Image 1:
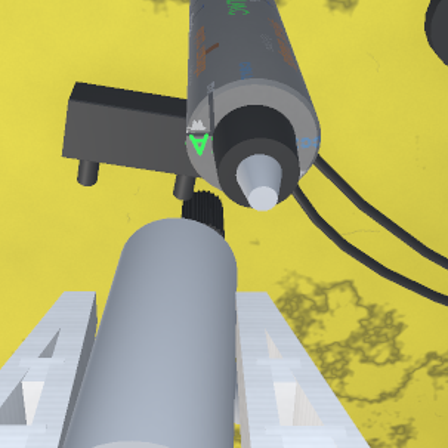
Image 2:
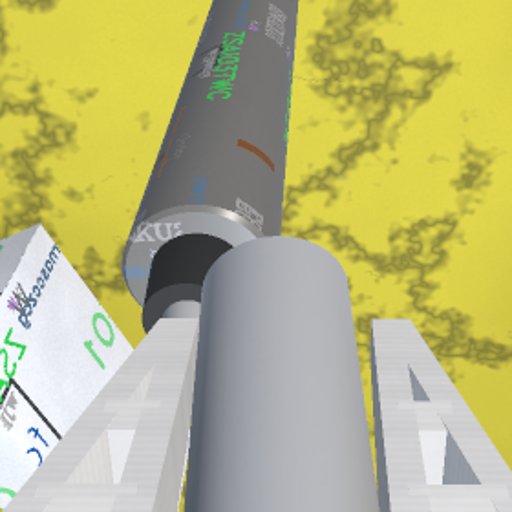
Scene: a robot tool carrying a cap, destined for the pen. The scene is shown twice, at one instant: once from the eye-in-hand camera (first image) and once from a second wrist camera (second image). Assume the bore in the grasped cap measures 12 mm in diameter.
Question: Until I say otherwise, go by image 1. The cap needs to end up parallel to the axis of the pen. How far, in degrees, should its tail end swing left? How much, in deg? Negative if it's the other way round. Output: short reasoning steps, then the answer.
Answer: Leading end at (178, 267)
20 mm back along its center line: (156, 404)
If it were straight, that would be at (172, 416)
The difference has a component of 15.0 px left
At about 10.84 px/mm, that's 15.0 / 10.84 = 1.4 mm
Its tail end leans asin(1.4 / 20) = 4° that way, so its leading end points right
So: -4

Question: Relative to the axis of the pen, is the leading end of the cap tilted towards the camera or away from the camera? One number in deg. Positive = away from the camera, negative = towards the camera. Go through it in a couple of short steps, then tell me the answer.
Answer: Leading end at (178, 267)
20 mm back along its center line: (156, 404)
If it were straight, that would be at (172, 416)
The difference has a component of 11.7 px towards the camera
At about 7.85 px/mm, that's 11.7 / 7.85 = 1.5 mm
Its tail end leans asin(1.5 / 20) = 4° that way, so its leading end points away from the camera
So: 4

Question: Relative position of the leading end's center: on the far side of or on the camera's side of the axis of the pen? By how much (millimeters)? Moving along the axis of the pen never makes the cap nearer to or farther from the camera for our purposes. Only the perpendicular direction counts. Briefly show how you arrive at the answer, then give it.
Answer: Image 1: leading end at (178, 267), pen at (263, 198)
Image 2: leading end at (275, 290), pen at (180, 357)
Let g be the gap along the axis, d the offset away from image 1's camera, and s the offset to the right in image 1
s ≈ -10.5 mm
In image 1 it looks 6.5 mm out along the axis: 0.58 g + 0.81 d + 0.09 s = 6.5
In image 2 it looks -7.3 mm out along the axis: 0.71 g - 0.67 d + 0.2 s = -7.3
Solving: g = 0.8 mm, d = 8.6 mm
So: far side, 8.6 mm
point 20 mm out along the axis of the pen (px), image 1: (284, 331)
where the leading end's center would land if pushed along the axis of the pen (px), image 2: (275, 285)
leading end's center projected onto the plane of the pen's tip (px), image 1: (178, 263)
